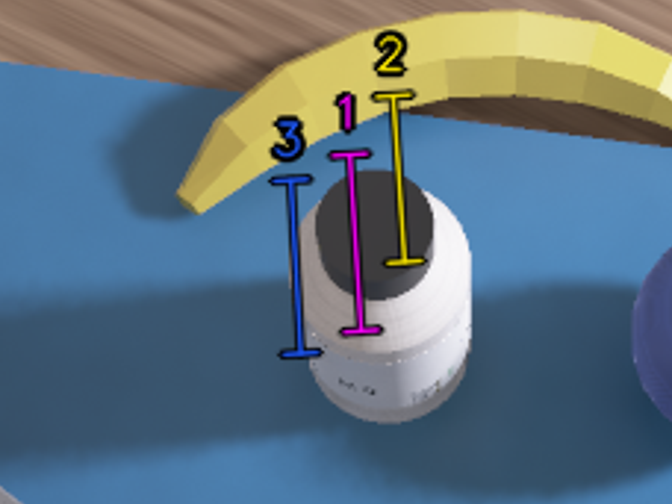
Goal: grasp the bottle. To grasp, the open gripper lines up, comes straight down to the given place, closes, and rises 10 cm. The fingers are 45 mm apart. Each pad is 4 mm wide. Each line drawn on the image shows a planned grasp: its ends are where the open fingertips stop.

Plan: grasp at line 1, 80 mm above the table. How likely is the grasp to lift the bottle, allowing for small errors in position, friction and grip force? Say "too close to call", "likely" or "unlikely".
likely
